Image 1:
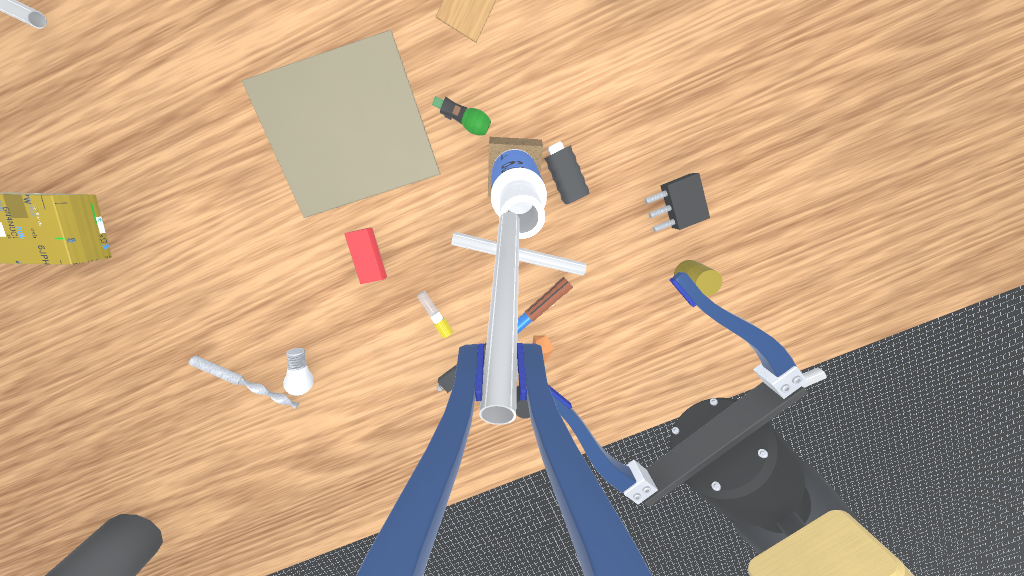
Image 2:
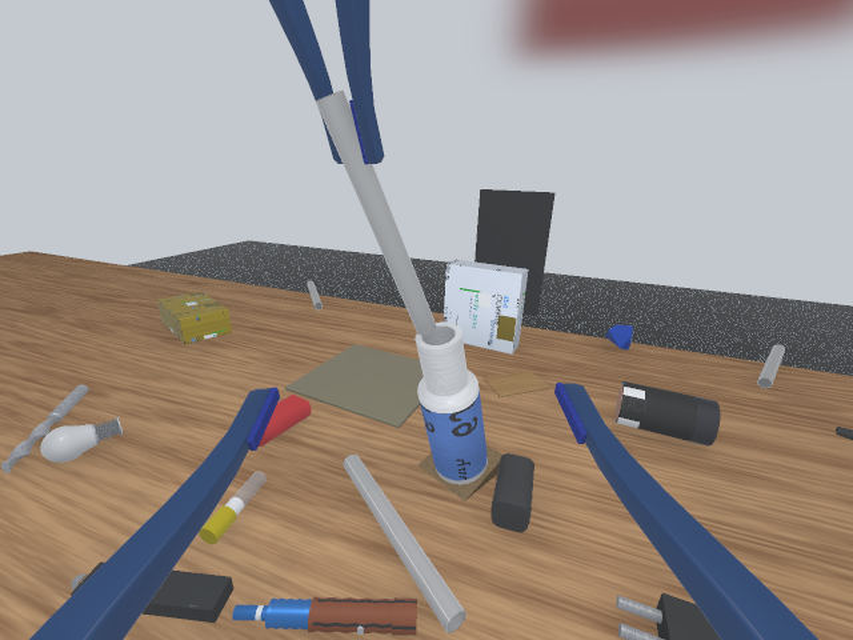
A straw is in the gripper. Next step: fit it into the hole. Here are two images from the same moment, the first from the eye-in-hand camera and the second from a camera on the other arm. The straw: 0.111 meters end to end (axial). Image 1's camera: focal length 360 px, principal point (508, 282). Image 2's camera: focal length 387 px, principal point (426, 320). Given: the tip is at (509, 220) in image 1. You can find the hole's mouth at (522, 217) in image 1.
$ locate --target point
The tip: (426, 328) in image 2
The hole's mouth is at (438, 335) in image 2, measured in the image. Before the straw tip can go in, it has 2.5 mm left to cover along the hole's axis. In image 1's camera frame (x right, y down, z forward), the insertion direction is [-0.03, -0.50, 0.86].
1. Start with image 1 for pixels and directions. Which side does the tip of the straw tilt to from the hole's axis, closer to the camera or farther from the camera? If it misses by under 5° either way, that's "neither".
Closer
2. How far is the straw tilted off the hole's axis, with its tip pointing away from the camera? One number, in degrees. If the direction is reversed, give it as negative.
-9
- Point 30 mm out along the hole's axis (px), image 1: (526, 240)
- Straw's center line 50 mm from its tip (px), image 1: (505, 281)
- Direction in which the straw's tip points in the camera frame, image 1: [0.03, -0.64, 0.77]
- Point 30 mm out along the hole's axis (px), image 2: (429, 283)
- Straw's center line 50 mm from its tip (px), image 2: (391, 244)
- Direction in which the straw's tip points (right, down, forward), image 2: [0.31, 0.76, 0.57]
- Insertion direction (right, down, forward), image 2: [0.16, 0.83, 0.53]
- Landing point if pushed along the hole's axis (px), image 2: (427, 332)
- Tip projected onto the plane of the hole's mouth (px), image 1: (509, 219)
